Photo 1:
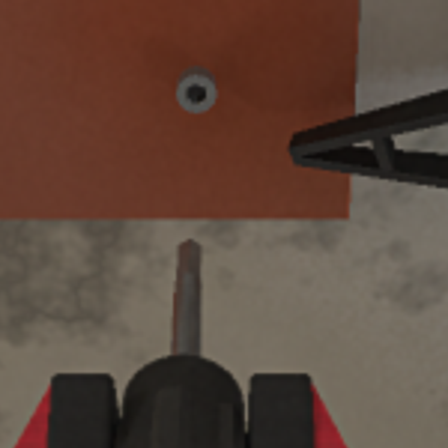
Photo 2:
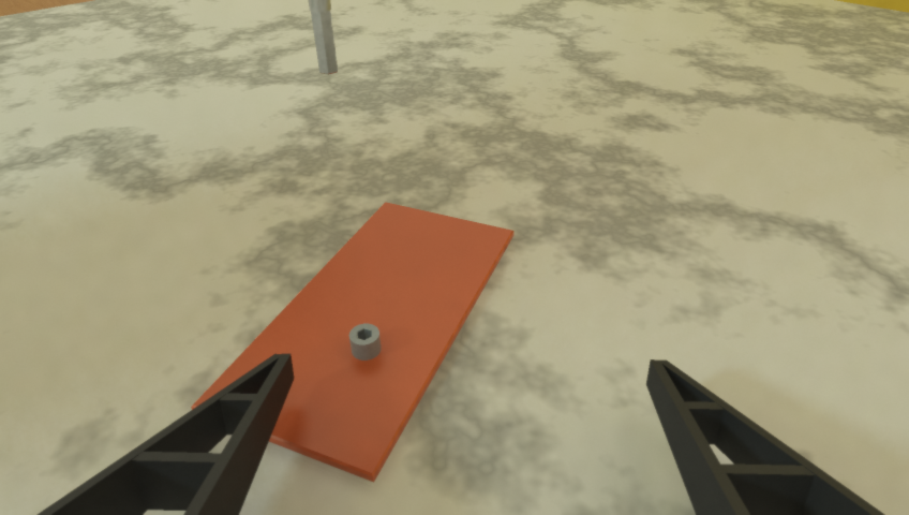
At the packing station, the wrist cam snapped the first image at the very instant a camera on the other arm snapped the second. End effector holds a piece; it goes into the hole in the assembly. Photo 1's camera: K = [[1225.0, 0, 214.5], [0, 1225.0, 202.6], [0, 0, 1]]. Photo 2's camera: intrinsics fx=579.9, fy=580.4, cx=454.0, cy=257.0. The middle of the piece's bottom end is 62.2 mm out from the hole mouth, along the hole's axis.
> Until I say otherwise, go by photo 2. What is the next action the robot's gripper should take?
It's lined up and straight, so slide it straight in.
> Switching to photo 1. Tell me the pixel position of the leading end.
[189, 249]
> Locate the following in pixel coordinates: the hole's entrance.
[196, 94]
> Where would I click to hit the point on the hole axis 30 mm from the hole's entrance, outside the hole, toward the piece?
[193, 157]
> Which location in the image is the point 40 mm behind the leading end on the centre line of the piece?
[182, 424]
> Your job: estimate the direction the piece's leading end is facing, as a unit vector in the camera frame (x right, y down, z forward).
[0.00, -0.41, 0.91]
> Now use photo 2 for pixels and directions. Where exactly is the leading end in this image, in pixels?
[328, 71]
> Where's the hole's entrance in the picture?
[364, 334]
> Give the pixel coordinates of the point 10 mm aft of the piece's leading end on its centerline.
[320, 9]
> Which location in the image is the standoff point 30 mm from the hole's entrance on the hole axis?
[350, 228]
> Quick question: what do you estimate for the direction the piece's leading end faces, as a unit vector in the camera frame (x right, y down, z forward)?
[0.00, 0.80, 0.60]
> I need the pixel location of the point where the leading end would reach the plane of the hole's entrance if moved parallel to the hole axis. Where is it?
[364, 334]
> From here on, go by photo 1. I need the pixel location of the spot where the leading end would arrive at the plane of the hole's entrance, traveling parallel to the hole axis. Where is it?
[196, 94]
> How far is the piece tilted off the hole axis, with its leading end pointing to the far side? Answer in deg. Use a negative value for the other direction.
0
